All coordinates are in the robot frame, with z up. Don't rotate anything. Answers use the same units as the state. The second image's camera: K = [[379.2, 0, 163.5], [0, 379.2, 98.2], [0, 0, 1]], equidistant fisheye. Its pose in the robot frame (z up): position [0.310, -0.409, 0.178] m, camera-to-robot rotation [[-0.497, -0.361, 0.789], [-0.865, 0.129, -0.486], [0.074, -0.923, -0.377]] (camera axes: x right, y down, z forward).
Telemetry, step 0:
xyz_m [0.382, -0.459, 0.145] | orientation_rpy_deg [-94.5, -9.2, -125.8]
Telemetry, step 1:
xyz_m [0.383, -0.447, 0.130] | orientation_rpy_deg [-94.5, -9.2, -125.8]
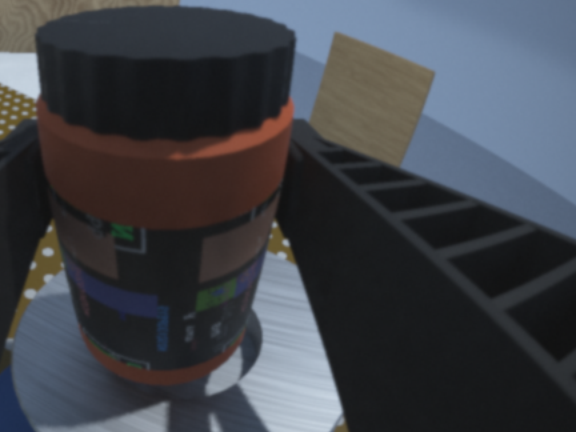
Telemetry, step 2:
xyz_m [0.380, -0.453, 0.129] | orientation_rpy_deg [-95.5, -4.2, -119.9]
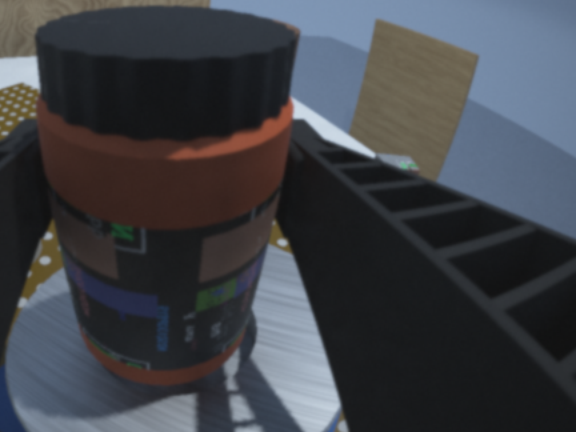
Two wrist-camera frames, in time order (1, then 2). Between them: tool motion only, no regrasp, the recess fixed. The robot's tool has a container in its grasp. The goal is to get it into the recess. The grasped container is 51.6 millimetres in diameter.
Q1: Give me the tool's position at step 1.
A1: [0.383, -0.447, 0.130]

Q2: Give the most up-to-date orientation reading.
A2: [-95.5, -4.2, -119.9]

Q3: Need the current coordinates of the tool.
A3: [0.380, -0.453, 0.129]

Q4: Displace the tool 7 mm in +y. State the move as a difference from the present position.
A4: [0.000, 0.007, 0.000]
